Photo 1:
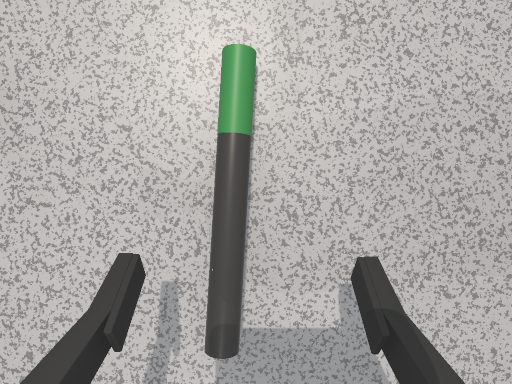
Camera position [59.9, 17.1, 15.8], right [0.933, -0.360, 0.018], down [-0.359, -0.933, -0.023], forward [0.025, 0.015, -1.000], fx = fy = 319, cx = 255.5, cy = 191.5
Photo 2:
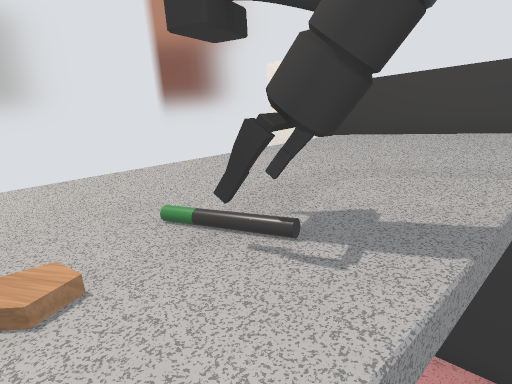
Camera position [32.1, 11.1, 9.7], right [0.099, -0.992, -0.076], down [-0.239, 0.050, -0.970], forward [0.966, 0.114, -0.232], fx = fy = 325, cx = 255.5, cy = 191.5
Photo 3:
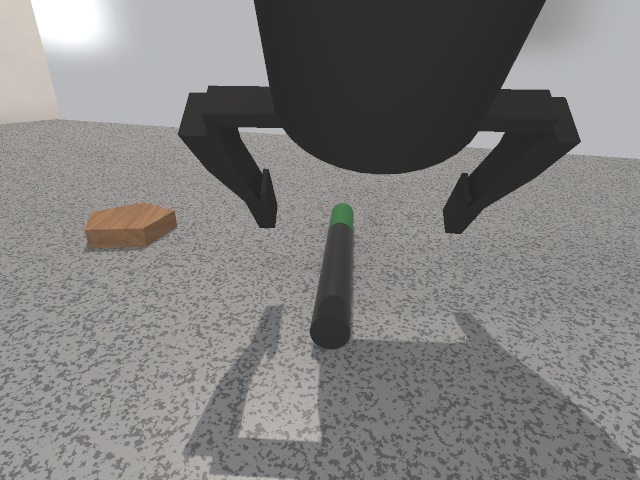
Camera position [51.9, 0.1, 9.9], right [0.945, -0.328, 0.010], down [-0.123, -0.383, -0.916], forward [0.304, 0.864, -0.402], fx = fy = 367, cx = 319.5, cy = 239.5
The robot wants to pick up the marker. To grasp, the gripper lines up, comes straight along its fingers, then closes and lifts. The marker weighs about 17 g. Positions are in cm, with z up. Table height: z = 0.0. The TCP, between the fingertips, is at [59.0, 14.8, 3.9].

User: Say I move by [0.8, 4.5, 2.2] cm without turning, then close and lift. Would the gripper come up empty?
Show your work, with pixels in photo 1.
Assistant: Open fingertips: [93, 131] and [348, 136]
Their height above the table: 6.1 cm
Way in: clear.
Between the pads: nothing. They close 5.3 cm short of it.
Answer: Yes.

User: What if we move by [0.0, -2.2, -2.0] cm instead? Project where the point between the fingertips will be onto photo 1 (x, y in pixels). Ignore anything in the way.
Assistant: [266, 302]
